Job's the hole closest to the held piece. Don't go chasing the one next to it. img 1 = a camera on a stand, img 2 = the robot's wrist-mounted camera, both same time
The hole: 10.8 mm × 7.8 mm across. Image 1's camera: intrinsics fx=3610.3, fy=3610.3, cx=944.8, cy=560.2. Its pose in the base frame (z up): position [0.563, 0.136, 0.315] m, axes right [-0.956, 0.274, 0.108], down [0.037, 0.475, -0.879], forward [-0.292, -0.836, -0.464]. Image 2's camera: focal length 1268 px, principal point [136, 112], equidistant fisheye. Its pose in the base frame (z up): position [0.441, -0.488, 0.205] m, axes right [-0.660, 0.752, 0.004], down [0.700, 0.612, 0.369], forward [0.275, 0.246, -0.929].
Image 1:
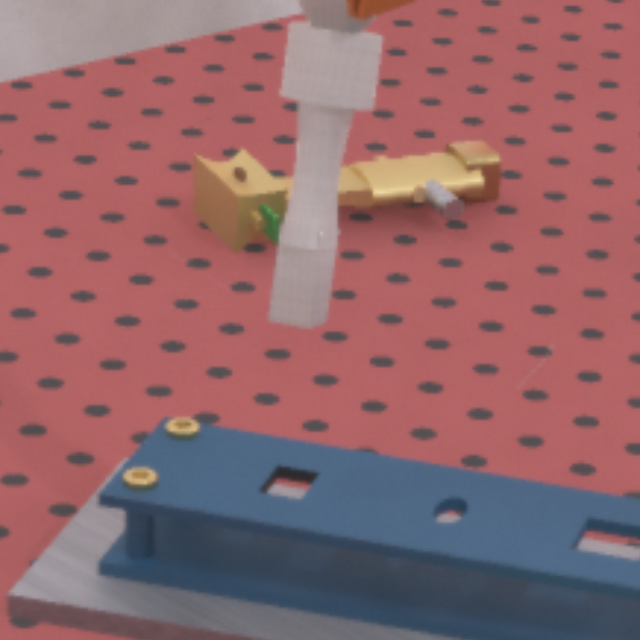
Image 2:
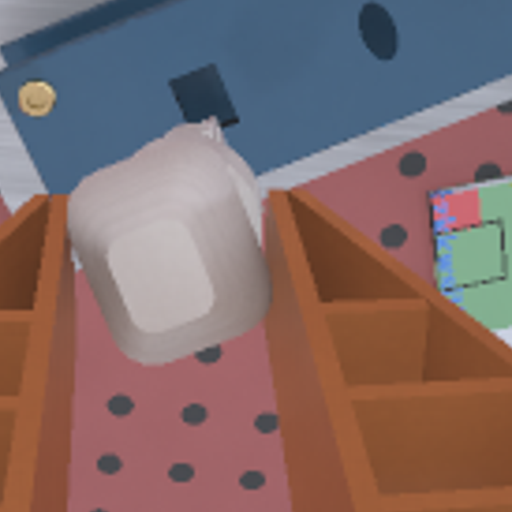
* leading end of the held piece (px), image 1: [297, 322]
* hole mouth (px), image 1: [289, 482]
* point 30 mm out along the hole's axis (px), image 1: [293, 326]
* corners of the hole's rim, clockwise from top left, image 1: [277, 465], [320, 472], [300, 499], [257, 491]
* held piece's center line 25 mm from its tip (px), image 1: [316, 178]
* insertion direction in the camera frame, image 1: [-0.11, 0.88, 0.46]
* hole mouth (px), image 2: [204, 101]
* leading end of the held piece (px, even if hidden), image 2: [204, 161]
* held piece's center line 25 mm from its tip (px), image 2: [193, 189]
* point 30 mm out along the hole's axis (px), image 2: [216, 182]
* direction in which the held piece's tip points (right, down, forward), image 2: [0.10, -0.09, 0.99]
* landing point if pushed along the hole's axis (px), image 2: [194, 84]
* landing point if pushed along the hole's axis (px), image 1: [293, 473]
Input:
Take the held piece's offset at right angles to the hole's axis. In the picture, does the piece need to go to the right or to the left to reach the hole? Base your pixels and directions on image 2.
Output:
It needs to go to the right.
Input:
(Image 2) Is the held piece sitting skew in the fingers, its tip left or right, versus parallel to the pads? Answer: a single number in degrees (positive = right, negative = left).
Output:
+5.7
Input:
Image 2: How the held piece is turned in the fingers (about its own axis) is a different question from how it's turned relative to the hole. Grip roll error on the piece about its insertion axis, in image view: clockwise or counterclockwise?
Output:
counterclockwise
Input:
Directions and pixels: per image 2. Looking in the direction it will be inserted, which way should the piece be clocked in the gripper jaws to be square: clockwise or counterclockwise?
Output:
Clockwise
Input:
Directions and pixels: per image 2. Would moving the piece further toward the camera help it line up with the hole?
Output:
No
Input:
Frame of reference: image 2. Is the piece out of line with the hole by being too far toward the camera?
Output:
Yes
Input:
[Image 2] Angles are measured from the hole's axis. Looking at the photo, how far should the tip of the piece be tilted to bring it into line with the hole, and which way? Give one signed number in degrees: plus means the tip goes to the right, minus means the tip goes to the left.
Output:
-3.6°
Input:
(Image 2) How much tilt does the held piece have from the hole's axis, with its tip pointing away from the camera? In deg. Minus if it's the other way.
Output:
+17.1
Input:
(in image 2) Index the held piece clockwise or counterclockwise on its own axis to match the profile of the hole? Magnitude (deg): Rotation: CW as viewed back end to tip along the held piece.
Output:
0.2 degrees clockwise
